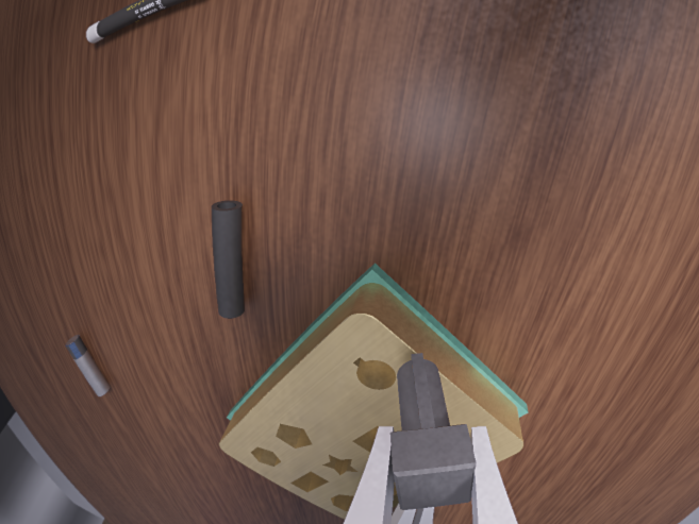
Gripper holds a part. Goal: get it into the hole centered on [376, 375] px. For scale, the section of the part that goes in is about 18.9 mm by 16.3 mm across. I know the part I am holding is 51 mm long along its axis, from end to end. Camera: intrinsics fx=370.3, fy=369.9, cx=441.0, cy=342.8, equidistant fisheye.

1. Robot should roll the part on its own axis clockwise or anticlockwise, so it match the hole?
anticlockwise
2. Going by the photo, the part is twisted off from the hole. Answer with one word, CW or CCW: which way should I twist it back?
CCW
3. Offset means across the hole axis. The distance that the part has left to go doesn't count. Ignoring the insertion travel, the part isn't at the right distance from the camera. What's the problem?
It's too close to the camera.
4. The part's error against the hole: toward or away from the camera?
Toward
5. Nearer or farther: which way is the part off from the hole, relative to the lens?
Nearer
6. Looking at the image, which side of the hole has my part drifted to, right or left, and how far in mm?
Right, 16.4 mm
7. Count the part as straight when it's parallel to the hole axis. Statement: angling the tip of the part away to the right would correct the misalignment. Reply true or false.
true
